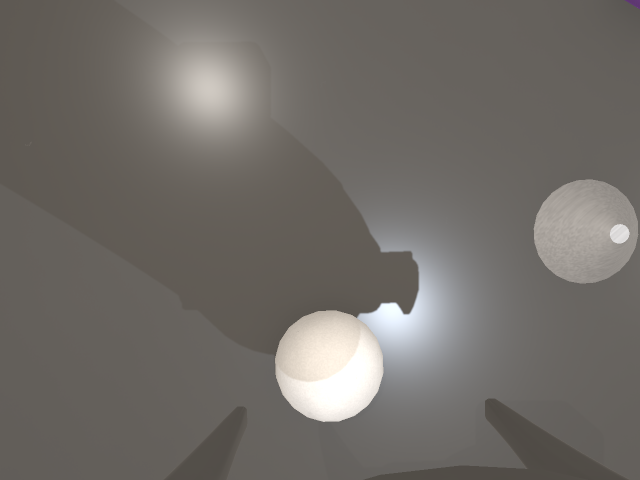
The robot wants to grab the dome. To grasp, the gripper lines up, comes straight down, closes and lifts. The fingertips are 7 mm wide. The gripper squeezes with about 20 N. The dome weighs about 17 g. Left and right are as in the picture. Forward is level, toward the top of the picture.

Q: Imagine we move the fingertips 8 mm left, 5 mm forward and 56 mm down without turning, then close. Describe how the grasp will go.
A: It slips out as the fingers close.

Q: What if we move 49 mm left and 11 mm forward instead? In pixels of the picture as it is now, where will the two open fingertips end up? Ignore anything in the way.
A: (72, 376) and (309, 369)

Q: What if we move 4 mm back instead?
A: (247, 429) and (484, 421)

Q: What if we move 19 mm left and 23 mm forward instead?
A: (177, 337) and (417, 329)
